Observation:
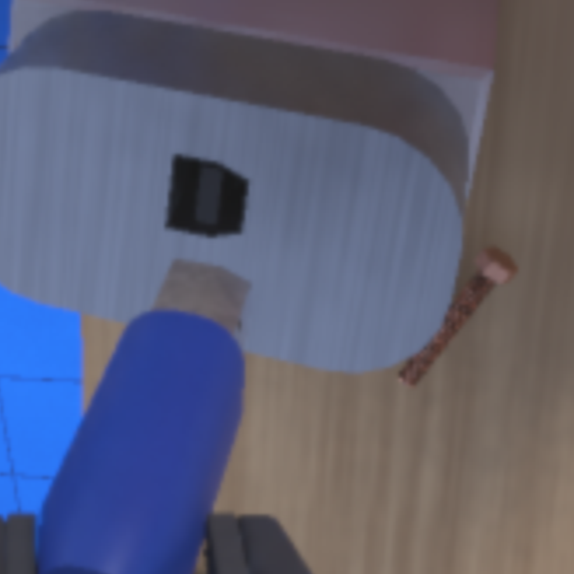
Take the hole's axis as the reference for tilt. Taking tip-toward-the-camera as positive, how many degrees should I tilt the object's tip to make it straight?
-2.1 degrees
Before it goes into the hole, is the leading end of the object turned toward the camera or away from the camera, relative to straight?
toward
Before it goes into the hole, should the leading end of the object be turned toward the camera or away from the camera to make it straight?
away
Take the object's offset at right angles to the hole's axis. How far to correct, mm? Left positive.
4.2 mm
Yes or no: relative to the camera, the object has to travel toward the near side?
Yes
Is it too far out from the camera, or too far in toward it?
Too far out from the camera, 1.4 mm.
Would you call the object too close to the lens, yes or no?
No
